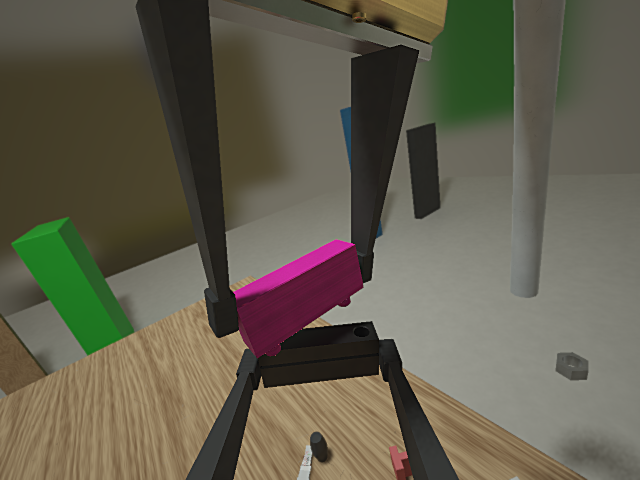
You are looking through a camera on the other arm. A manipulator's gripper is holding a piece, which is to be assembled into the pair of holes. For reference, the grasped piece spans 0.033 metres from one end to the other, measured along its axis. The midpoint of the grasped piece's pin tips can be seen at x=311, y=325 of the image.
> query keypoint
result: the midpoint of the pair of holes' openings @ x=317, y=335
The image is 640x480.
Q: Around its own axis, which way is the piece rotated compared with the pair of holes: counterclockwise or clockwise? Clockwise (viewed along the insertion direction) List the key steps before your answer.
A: Across its leading end, its midline runs from x=267, y=355 to x=349, y=300
Matched to the pair of holes, that would run from x=262, y=337 to x=361, y=313
So it's rolled about 33° counterclockwise
=> Counterclockwise
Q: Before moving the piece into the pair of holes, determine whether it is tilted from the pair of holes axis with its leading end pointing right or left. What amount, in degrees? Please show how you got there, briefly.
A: Leading end at x=311, y=325
30 mm back along its center line: x=295, y=273
If it were straight, that would be at x=305, y=271
The difference has a component of 10.2 px left
At about 2.22 px/mm, that's 10.2 / 2.22 = 4.6 mm
Its tail end leans asin(4.6 / 30) = 9° that way, so its leading end points right
=> Right, 9°
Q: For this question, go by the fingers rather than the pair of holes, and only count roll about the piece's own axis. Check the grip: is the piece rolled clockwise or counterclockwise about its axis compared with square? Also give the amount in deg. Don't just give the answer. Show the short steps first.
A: Across its leading end, its midline runs from x=267, y=355 to x=349, y=300
Square in the fingers, that would run from x=267, y=356 to x=348, y=300
So it's rolled about 1° clockwise
=> Clockwise, 1°
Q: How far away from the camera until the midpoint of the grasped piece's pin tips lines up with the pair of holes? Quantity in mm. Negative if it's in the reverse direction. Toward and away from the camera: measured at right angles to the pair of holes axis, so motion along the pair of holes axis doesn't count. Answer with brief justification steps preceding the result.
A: Leading end at x=311, y=325, pair of holes at x=317, y=335
Gap along the axis ≈ 4.3 mm
Pushed straight in, it lands at x=312, y=332
Its miss has a component of 3.9 px away from the camera
Scale that way ≈ 1.33 px/mm
Offset = 3.9 / 1.33 = 2.9 mm
=> -2.9
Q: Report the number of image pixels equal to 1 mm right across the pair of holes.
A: 2.0
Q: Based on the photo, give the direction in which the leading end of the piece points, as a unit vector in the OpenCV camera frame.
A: [0.22, 0.90, 0.38]
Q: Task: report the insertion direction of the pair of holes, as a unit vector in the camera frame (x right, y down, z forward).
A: [0.07, 0.92, 0.38]
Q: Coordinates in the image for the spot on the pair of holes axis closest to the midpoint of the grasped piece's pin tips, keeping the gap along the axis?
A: x=316, y=328
